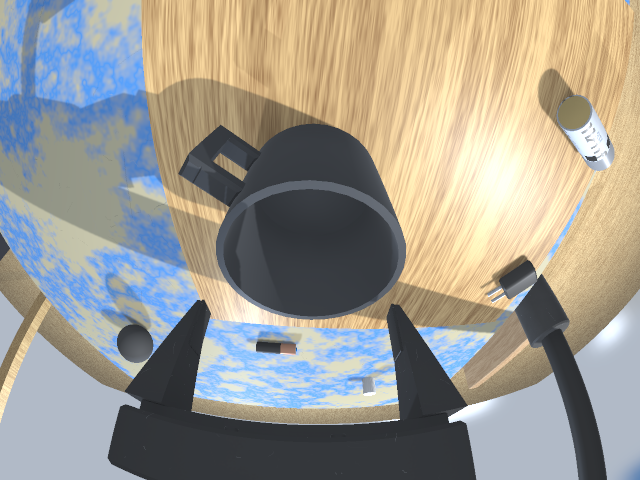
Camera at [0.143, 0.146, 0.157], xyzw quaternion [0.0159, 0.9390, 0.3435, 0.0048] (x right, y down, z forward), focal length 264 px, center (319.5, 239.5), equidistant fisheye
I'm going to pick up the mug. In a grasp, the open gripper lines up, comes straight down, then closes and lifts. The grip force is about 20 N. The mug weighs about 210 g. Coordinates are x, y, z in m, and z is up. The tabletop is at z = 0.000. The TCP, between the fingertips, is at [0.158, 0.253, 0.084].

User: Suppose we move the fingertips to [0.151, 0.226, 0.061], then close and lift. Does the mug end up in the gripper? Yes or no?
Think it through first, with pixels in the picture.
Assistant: Open fingertips: [217, 238] and [402, 240]
Their height above the table: 0.061 m
Way in: clear.
The fingers overlap it by 0.015 m from their tips.
Width at the pads: 0.085 m
Once gripped, the pads press on it head-on.
Weight: about 210 g
Center of mass: [304, 205], 0.006 m horizontally from the middle of where it's gripped
The pads can hold that.
Answer: Yes

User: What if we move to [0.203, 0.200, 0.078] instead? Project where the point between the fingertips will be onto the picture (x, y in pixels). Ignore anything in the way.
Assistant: [177, 219]

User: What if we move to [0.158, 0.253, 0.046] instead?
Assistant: [300, 257]

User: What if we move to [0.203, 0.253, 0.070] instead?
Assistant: [218, 289]

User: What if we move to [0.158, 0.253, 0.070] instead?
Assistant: [297, 289]
